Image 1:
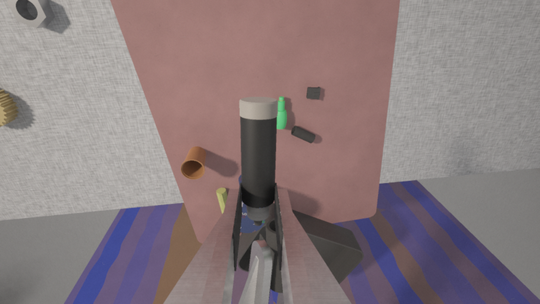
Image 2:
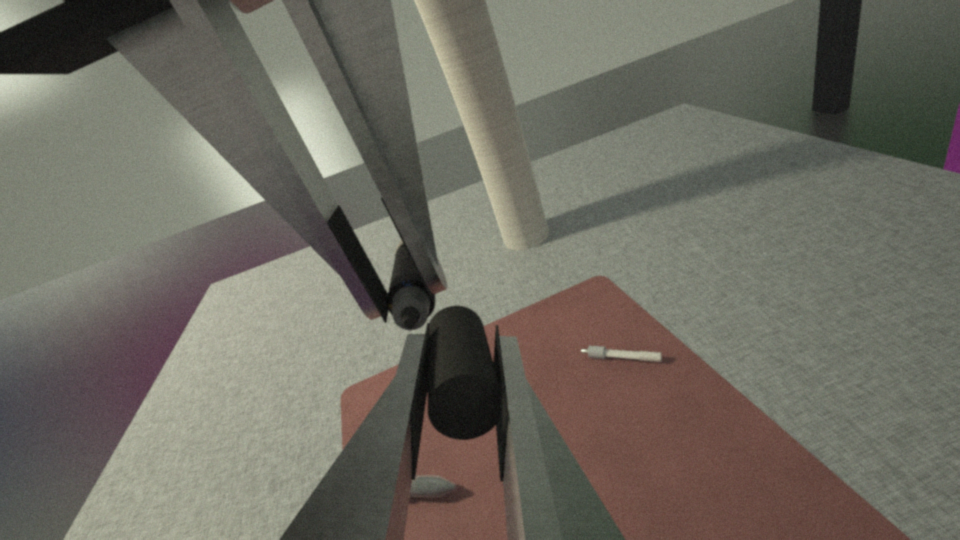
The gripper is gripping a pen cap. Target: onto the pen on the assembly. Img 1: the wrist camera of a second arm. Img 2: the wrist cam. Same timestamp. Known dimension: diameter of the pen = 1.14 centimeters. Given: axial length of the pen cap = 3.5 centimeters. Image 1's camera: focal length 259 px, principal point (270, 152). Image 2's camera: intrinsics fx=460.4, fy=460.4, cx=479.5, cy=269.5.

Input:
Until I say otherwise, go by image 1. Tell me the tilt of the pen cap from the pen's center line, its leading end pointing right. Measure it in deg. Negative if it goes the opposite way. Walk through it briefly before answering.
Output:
Leading end at (281, 225)
30 mm back along its center line: (281, 273)
If it were straight, that would be at (279, 271)
The difference has a component of 1.7 px right
At about 1.85 px/mm, that's 1.7 / 1.85 = 0.9 mm
Its back end leans asin(0.9 / 30) = 2° that way, so its leading end points left
Final answer: -2

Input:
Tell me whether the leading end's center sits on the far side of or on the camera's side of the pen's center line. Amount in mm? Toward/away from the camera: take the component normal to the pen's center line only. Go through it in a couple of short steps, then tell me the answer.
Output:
Image 1: leading end at (281, 225), pen at (258, 223)
Image 2: leading end at (455, 331), pen at (409, 323)
Let g be the gap along the axis, d the offset away from image 1's camera, and s the offset to the right in image 1
s ≈ 11.3 mm
In image 1 it looks 0.8 mm out along the axis: 0.81 g - 0.59 d + 0.03 s = 0.8
In image 2 it looks 1.3 mm out along the axis: 0.48 g + 0.74 d - 0.47 s = 1.3
Solving: g = 4.8 mm, d = 5.8 mm
Final answer: Far side, 5.8 mm

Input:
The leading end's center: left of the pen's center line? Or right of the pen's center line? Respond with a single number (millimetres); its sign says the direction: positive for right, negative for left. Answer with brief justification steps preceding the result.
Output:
Leading end at (281, 225), pen at (258, 223)
Gap along the axis ≈ 4.8 mm
Pushed straight on, it lands at (281, 217)
Its miss has a component of 23.3 px right
Scale that way ≈ 2.06 px/mm
Offset = 23.3 / 2.06 = 11.3 mm
Final answer: 11.3

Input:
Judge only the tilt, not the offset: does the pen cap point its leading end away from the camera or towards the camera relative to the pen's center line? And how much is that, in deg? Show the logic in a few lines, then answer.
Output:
Leading end at (281, 225)
30 mm back along its center line: (281, 273)
If it were straight, that would be at (279, 271)
The difference has a component of 2.4 px towards the camera
At about 1.46 px/mm, that's 2.4 / 1.46 = 1.6 mm
Its back end leans asin(1.6 / 30) = 3° that way, so its leading end points away from the camera
Final answer: Away, 3 degrees

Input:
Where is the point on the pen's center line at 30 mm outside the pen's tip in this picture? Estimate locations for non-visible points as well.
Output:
(257, 272)

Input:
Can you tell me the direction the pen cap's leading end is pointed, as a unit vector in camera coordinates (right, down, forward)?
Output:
[-0.01, -0.95, -0.30]

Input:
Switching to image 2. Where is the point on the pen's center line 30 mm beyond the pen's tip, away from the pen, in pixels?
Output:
(404, 389)

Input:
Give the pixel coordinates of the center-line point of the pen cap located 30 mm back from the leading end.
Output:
(463, 393)

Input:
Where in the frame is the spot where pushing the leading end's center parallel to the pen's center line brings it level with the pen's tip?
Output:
(454, 322)
